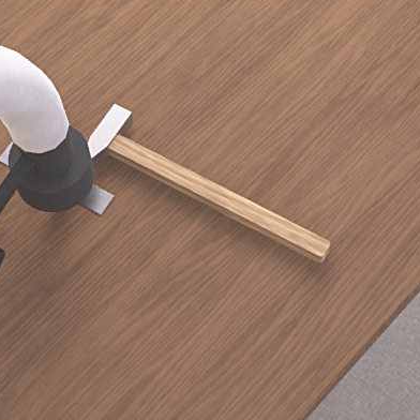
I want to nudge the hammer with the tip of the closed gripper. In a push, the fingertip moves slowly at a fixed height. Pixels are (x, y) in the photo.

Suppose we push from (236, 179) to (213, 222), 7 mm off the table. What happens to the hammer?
It slides, and turns clockwise by about 20° (seen from above).

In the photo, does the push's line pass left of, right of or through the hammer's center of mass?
Right of it

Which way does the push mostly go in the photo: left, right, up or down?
down
